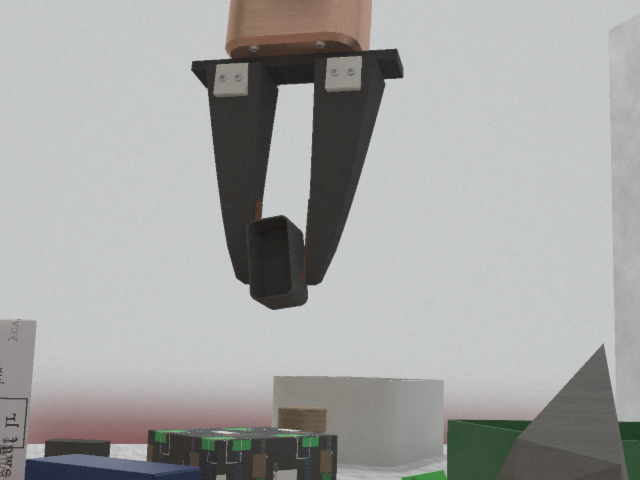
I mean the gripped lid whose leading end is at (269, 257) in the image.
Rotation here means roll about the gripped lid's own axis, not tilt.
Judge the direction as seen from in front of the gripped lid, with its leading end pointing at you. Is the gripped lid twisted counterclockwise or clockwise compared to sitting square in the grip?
Counterclockwise
